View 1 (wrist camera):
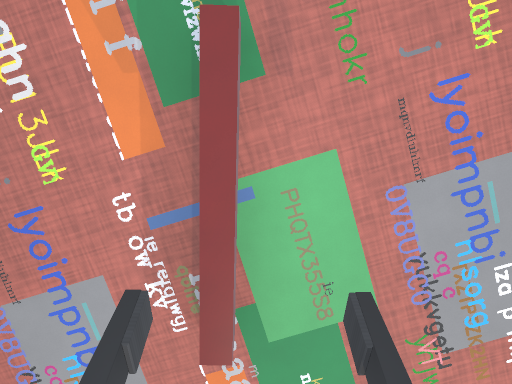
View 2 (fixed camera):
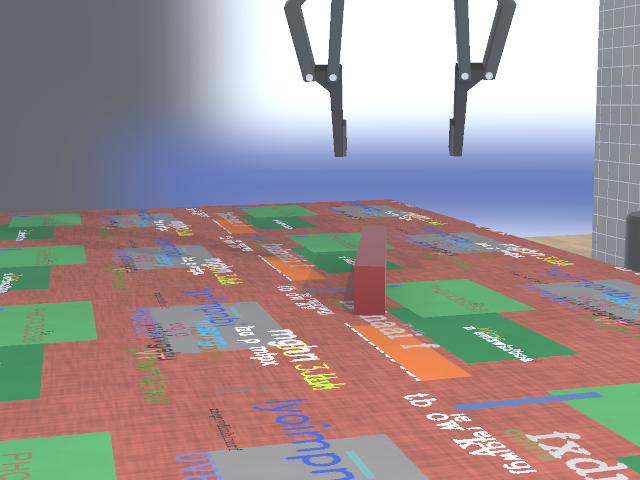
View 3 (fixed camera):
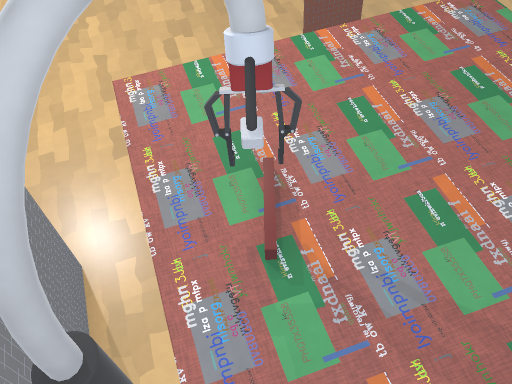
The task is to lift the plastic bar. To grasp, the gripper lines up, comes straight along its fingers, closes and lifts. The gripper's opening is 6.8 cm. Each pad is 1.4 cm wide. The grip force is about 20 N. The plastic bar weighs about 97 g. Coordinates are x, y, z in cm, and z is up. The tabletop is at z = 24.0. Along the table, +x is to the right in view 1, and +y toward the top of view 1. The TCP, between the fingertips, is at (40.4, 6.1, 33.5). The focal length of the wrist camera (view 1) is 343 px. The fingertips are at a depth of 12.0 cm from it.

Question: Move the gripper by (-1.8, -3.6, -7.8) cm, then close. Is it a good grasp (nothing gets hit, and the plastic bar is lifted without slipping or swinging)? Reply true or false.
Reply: true
